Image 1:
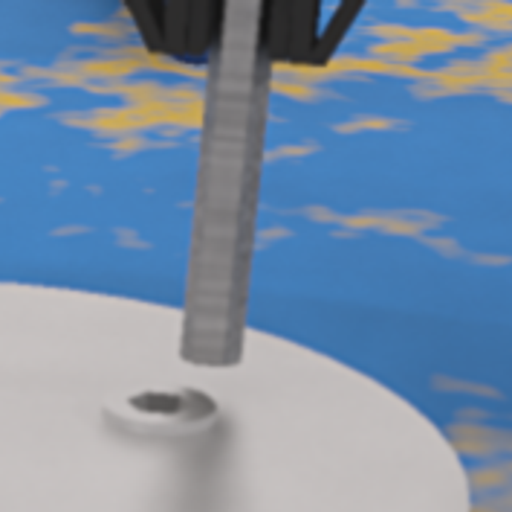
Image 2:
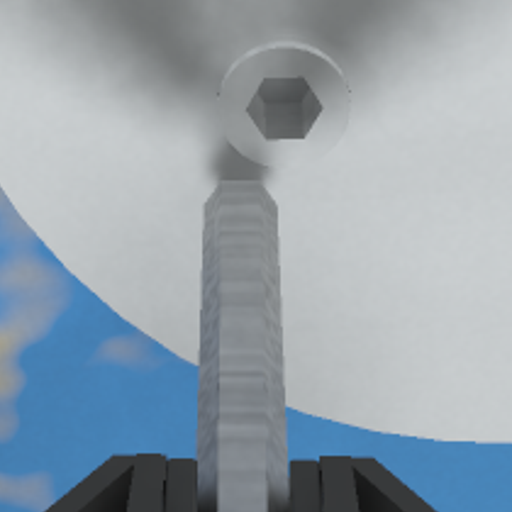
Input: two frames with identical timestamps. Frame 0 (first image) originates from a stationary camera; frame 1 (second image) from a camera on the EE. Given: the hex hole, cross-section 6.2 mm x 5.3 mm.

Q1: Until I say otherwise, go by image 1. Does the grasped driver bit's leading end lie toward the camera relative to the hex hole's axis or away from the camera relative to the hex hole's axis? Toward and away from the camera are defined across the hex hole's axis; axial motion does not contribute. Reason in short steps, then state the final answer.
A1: Image 1: tip at (210, 362), hex hole at (159, 403)
Image 2: tip at (240, 202), hex hole at (284, 108)
Let g be the gap along the axis, d the offset away from image 1's camera, and s the offset to the right in image 1
s ≈ 4.4 mm
In image 1 it looks 4.1 mm out along the axis: 0.94 g + 0.35 d = 4.1
In image 2 it looks 7.2 mm out along the axis: 0.41 g + 0.91 d + 0.05 s = 7.2
Solving: g = 1.8 mm, d = 6.9 mm
So: away
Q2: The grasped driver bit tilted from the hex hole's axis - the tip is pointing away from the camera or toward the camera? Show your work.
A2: If it were straight, the grasped driver bit would be seen about 70° from end-on
It's seen about 82° from end-on
Its back end leans 82 - 70 = 12° away from the camera, so its tip points toward the camera
So: toward
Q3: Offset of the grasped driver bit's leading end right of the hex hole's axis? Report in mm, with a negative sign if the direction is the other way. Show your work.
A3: Tip at (210, 362), hex hole at (159, 403)
Gap along the axis ≈ 1.8 mm
Pushed straight in, it lands at (208, 380)
Its miss has a component of 47.1 px right
Scale that way ≈ 10.78 px/mm
Offset = 47.1 / 10.78 = 4.4 mm
So: 4.4
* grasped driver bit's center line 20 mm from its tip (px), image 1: (232, 145)
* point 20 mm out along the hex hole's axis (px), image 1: (175, 190)
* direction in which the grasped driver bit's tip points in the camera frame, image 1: [-0.06, 0.96, 0.28]
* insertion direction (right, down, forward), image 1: [-0.01, 0.89, 0.46]
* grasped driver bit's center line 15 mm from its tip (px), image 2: (241, 338)
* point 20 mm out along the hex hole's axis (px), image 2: (292, 235)
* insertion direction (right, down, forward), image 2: [0.02, -0.37, 0.93]
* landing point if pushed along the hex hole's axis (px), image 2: (240, 191)
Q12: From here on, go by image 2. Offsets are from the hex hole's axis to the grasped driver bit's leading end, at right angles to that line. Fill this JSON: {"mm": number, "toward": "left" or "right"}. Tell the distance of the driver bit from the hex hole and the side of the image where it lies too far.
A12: {"mm": 3.7, "toward": "left"}
